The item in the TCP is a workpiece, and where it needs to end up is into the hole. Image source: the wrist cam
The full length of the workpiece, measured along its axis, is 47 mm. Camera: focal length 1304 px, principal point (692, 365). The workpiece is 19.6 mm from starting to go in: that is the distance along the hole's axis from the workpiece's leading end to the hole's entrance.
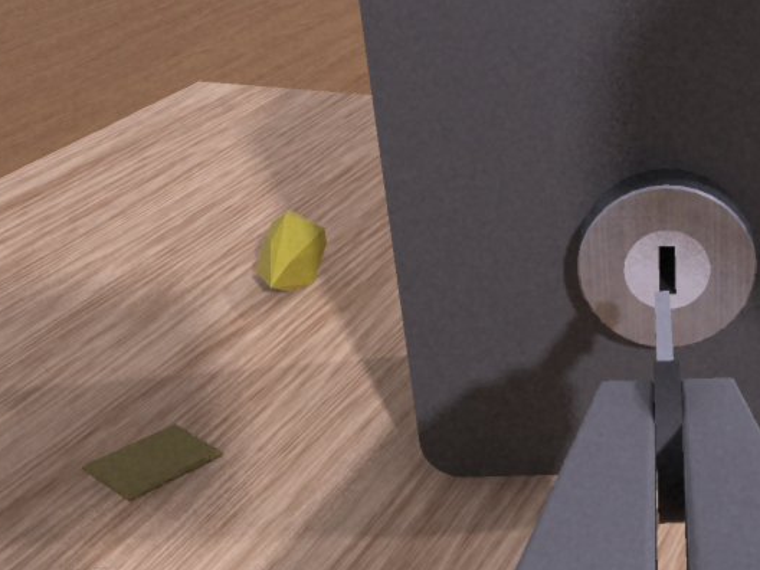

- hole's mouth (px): (667, 270)
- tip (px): (662, 306)
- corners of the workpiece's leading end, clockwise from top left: (654, 299), (669, 299), (669, 313), (655, 314)
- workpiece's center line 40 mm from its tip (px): (669, 454)
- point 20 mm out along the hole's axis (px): (669, 327)
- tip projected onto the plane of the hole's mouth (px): (660, 252)
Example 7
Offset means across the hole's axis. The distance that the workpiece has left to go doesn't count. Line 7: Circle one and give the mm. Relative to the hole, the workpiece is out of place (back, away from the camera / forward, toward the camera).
Forward, toward the camera, 3 mm
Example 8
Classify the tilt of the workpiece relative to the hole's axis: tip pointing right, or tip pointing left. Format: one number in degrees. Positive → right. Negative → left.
-0.7
